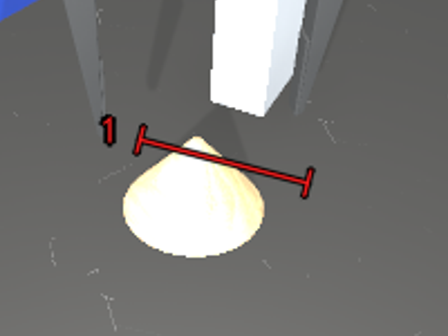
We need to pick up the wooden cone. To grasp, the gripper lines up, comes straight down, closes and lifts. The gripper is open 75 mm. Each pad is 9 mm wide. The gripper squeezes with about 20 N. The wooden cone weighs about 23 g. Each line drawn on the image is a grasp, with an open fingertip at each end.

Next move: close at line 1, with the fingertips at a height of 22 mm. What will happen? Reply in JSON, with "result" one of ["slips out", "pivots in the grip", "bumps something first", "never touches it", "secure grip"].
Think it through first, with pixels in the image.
Open fingertips: [140, 139] and [307, 183]
Way in: clear.
The fingers overlap it by 12 mm from their tips.
They meet a corner or a slope.
That's too steep for friction to hold.
Answer: {"result": "slips out"}
